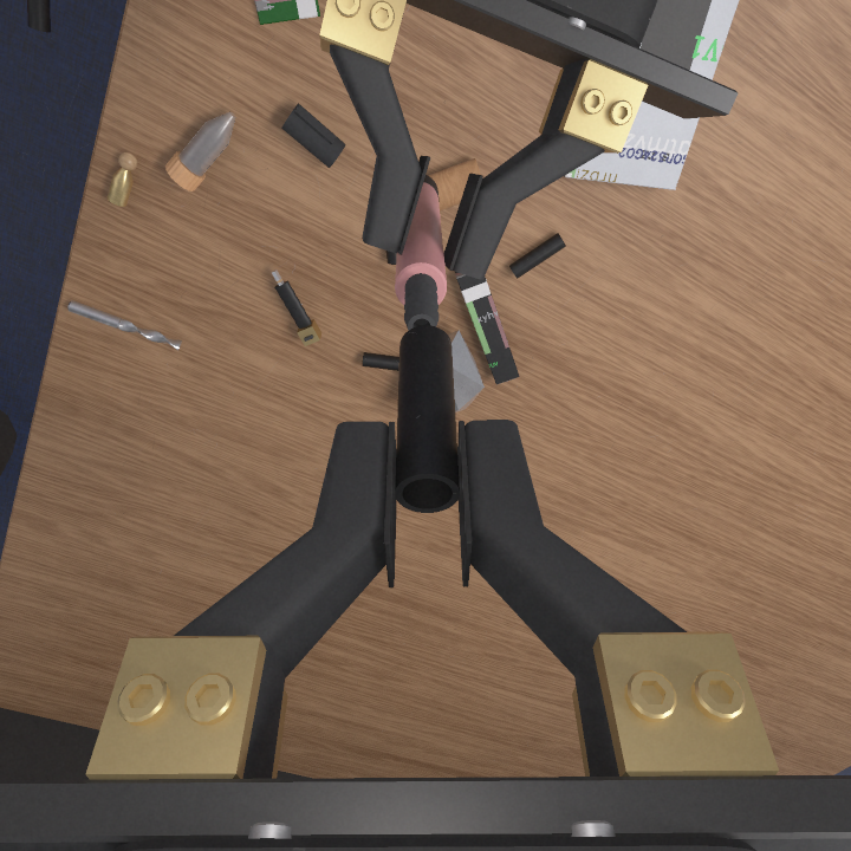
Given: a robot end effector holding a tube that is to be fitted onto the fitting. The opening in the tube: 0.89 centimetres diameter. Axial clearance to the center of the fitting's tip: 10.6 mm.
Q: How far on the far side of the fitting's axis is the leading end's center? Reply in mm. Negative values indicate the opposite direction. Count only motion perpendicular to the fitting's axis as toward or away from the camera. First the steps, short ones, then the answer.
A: Leading end at [425, 345], fitting at [421, 326]
Gap along the axis ≈ 10.6 mm
Pushed straight on, it lands at [425, 322]
Its miss has a component of 3.8 px toward the camera
Scale that way ≈ 3.82 px/mm
Offset = 3.8 / 3.82 = 1.0 mm
So: -1.0
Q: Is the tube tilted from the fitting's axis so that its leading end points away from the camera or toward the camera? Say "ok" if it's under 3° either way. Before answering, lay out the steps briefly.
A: If it were straight, the tube would be seen about 29° from end-on
It's seen about 39° from end-on
Its back end leans 39 - 29 = 10° away from the camera, so its leading end points toward the camera
So: Toward
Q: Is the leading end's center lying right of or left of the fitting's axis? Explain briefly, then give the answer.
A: Leading end at [425, 345], fitting at [421, 326]
Gap along the axis ≈ 10.6 mm
Pushed straight on, it lands at [425, 322]
Its miss has a component of 3.5 px right
Scale that way ≈ 4.24 px/mm
Offset = 3.5 / 4.24 = 0.8 mm
So: Right
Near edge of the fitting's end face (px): [421, 314]
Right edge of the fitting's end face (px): [435, 326]
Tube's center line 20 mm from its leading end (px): [426, 409]
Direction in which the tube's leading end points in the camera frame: [0.00, -0.74, 0.67]
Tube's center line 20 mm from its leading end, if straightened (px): [427, 395]
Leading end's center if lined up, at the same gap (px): [422, 349]
